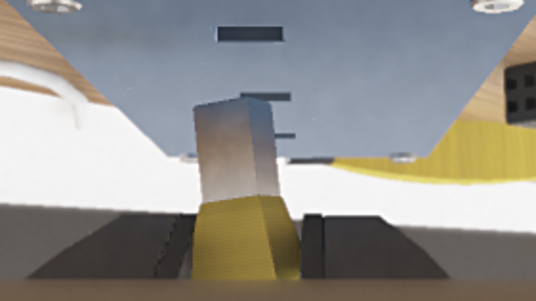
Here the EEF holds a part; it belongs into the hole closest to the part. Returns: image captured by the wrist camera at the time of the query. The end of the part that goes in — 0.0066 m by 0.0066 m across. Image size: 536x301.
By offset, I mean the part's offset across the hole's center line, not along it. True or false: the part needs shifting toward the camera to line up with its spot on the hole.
True

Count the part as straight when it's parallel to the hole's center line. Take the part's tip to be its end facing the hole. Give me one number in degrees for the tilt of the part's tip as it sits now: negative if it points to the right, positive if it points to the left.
+6°

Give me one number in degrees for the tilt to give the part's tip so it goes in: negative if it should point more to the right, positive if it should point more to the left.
-6°

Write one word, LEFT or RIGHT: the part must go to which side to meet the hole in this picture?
RIGHT
